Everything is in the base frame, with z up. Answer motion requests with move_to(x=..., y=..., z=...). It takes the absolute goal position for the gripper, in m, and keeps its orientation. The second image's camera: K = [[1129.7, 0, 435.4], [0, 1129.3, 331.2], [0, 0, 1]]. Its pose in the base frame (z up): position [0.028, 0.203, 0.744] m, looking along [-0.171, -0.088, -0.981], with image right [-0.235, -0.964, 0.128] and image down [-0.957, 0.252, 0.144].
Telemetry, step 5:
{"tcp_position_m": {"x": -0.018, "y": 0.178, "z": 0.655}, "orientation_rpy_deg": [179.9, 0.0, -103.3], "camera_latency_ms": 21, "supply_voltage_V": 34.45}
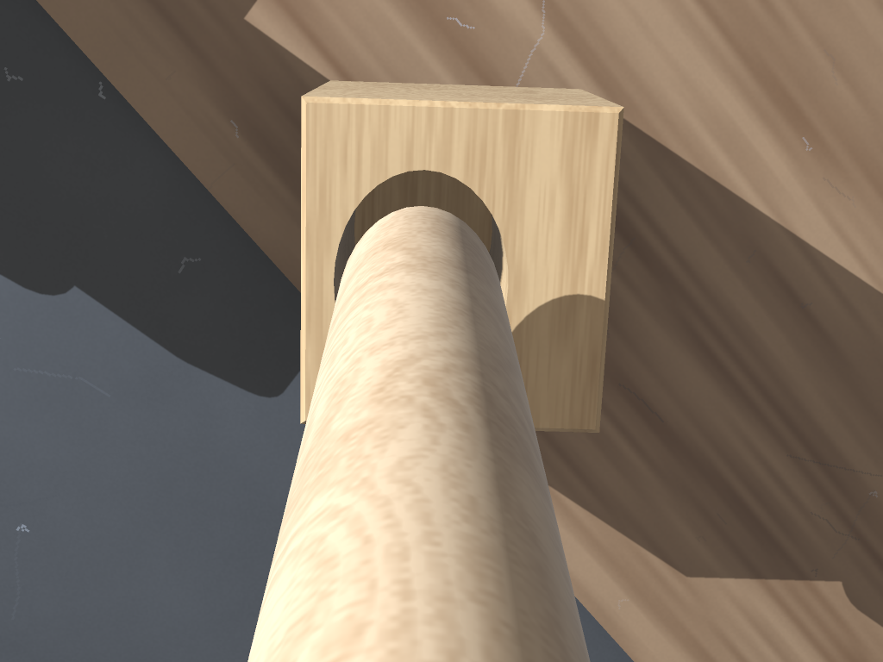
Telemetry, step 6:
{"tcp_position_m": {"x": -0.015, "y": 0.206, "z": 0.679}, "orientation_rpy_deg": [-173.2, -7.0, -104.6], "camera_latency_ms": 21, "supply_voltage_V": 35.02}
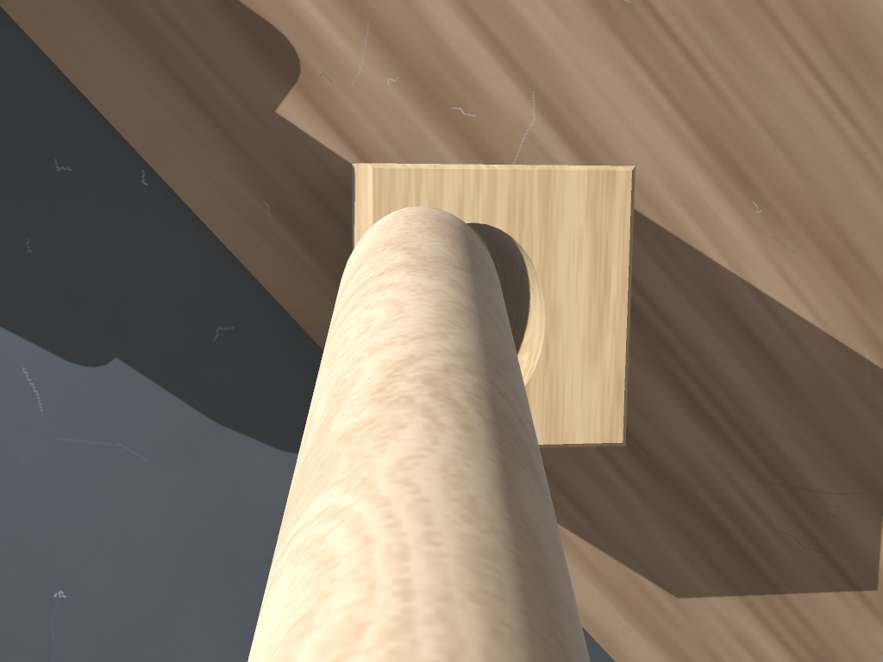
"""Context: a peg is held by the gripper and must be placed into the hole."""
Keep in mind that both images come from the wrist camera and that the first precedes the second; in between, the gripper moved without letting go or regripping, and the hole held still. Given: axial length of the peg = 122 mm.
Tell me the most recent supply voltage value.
35.02 V
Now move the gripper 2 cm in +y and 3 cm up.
move_to(x=-0.015, y=0.226, z=0.709)
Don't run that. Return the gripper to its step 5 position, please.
move_to(x=-0.018, y=0.178, z=0.655)
